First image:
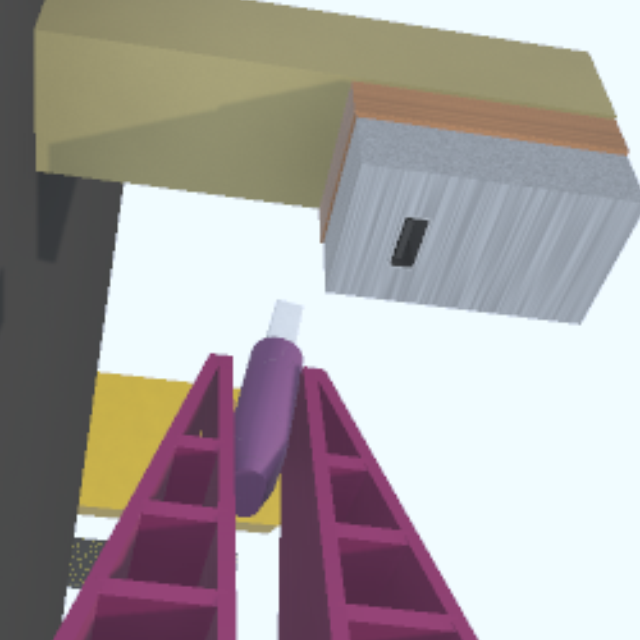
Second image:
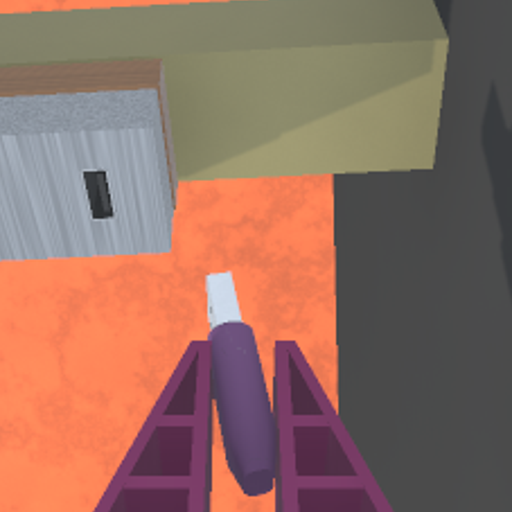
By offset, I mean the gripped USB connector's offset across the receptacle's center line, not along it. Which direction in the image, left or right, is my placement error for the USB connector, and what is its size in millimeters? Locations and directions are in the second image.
Right, 25.2 mm
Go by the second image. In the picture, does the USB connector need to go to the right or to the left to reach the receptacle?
It needs to go to the left.
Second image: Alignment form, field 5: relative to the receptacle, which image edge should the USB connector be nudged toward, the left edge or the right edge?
Left edge
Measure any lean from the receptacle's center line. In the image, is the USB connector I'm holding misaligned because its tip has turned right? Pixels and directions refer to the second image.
No
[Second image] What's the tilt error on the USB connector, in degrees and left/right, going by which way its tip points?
10.7° left
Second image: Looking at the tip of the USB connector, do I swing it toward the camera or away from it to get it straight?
Away
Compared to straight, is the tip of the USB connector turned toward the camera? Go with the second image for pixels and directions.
Yes
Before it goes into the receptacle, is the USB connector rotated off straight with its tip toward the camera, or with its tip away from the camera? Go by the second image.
It's rotated with its tip toward the camera.
